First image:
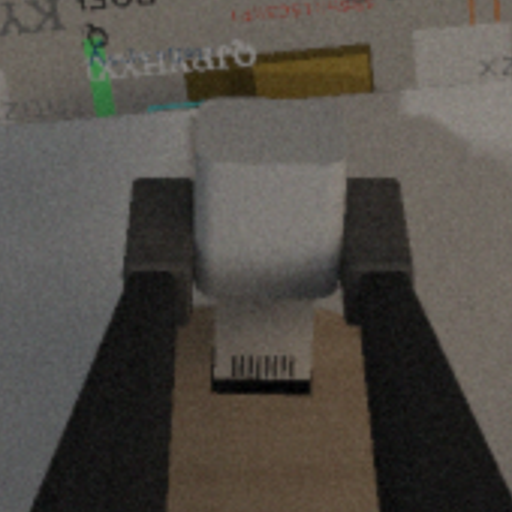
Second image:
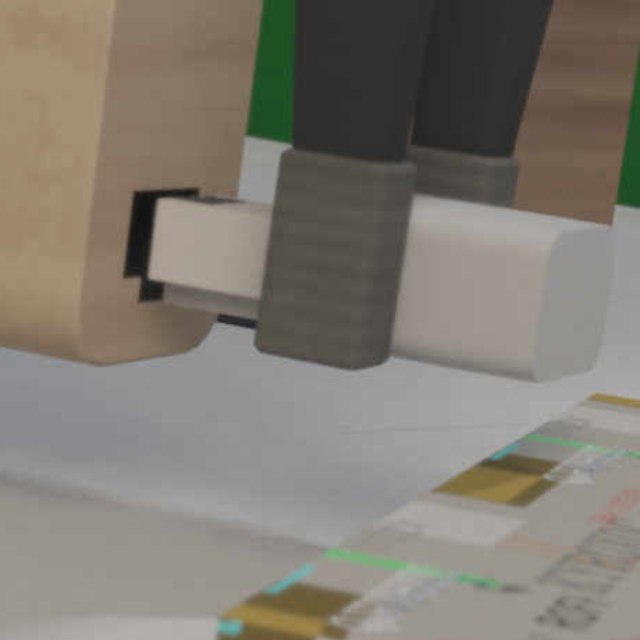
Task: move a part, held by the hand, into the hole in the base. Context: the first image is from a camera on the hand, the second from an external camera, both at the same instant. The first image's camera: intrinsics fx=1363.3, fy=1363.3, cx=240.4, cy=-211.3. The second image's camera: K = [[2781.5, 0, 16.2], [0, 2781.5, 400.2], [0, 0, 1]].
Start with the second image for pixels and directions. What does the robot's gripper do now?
It's lined up and straight, so slide it straight in.
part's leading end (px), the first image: (261, 359)
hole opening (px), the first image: (261, 370)
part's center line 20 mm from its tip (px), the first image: (267, 231)
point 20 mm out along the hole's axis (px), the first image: (267, 244)
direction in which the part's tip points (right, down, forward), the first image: [-0.02, 0.92, 0.40]
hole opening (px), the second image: (161, 232)
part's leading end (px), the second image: (182, 235)
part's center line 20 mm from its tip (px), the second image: (403, 273)
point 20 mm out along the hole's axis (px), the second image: (380, 269)
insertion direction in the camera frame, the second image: [-0.86, -0.18, 0.48]
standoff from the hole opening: 2.0 mm
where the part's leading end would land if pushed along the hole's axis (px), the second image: (161, 232)
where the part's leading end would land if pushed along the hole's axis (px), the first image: (261, 370)
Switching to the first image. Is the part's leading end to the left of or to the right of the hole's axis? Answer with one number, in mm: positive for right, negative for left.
0.0
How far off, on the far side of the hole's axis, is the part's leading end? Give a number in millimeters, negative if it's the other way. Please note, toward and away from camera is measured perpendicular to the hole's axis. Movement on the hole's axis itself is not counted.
0.0
